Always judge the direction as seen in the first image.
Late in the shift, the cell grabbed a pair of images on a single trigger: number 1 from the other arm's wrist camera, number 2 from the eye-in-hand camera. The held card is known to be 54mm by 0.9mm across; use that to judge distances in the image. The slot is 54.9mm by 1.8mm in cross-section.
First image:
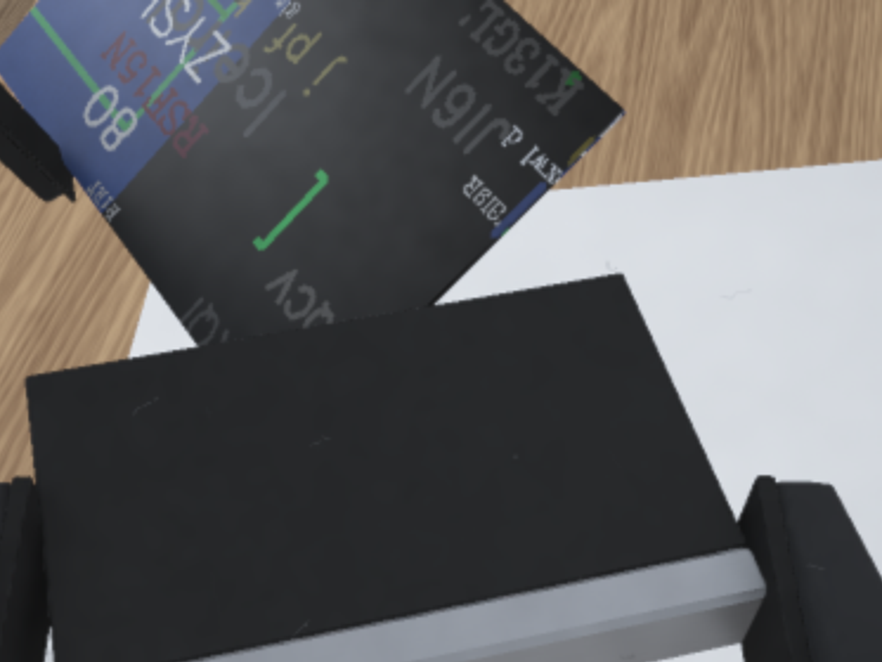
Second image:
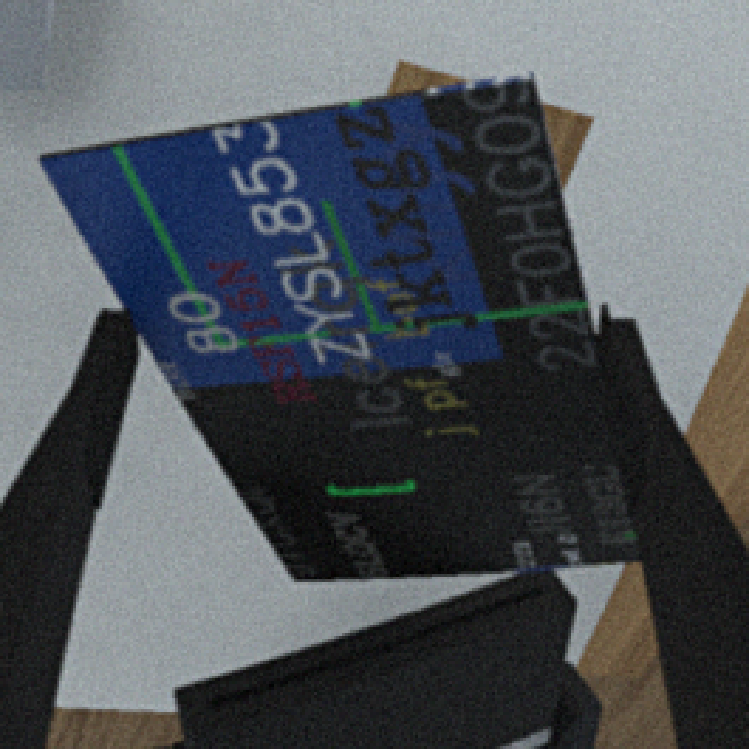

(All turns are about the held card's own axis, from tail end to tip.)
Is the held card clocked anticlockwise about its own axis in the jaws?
yes
